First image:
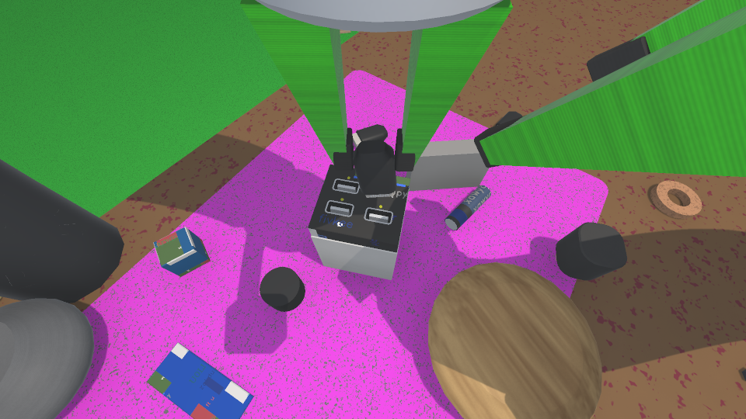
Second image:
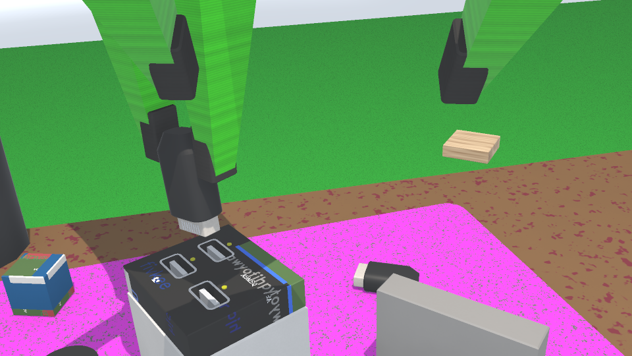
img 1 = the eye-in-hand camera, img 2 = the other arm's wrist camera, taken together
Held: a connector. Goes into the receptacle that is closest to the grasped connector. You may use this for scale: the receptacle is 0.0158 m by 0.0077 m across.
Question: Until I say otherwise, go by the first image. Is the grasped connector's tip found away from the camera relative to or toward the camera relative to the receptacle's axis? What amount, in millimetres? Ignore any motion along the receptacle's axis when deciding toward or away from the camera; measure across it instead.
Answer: 0 mm

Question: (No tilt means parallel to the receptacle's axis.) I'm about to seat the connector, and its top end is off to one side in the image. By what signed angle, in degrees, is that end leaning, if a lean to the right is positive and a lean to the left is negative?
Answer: -7°

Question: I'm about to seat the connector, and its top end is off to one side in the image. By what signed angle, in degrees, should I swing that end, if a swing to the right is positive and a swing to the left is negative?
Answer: 7°

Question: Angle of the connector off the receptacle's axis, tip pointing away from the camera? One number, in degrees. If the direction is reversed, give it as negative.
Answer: -2

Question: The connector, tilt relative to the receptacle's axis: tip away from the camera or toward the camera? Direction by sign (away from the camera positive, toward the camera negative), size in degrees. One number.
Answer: -2

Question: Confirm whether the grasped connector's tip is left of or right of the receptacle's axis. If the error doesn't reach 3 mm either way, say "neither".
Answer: neither

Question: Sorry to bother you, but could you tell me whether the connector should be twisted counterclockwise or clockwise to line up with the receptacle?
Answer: Clockwise

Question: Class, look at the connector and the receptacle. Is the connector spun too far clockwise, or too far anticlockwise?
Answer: anticlockwise
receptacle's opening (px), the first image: x=378, y=215
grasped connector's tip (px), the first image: x=379, y=191
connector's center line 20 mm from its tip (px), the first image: x=375, y=169
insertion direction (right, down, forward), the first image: [-0.01, 0.48, 0.88]
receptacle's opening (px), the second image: x=208, y=294
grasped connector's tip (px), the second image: x=199, y=229
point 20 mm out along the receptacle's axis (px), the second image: x=202, y=249
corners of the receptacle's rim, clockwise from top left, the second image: x=189, y=289, x=207, y=281, x=228, y=300, x=210, y=309
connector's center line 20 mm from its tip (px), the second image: x=189, y=176
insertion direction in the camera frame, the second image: [0.04, 0.90, 0.43]
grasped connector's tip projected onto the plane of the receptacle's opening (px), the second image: x=209, y=294
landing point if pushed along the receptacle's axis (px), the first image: x=378, y=215
